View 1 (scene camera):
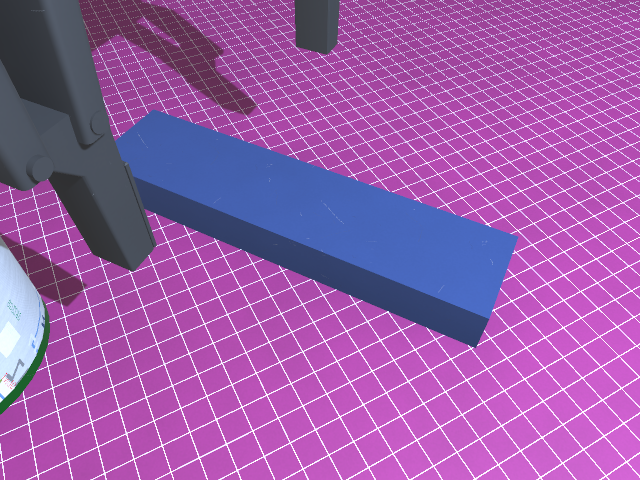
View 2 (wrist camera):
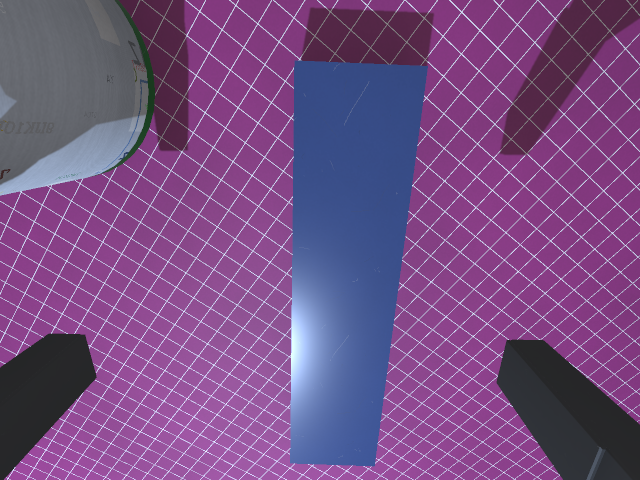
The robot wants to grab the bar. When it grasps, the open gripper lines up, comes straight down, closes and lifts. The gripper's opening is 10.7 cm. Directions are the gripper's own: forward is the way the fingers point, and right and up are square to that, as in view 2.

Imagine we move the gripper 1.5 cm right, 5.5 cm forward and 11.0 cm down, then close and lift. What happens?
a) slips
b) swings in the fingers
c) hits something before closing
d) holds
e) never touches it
e
